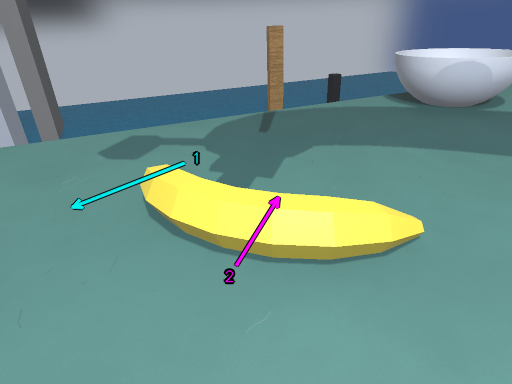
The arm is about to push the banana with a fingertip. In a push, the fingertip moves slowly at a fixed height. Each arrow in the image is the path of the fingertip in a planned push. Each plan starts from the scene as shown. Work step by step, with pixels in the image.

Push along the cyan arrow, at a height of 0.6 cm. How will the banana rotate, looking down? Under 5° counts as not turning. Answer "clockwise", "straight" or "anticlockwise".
Center of mass: (239, 209)
Path: (183, 163) to (73, 206)
Looking along the push, its line passes 8.6 cm right of the center of mass.
Pushing on the right turns it counterclockwise.
Answer: anticlockwise

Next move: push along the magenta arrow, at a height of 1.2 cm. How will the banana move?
Center of mass: (239, 209)
Path: (236, 264) to (278, 198)
Looking along the push, its line passes 1.5 cm right of the center of mass.
Pushing on the right turns it counterclockwise.
Answer: It slides, and turns counterclockwise by about 30° (seen from above).
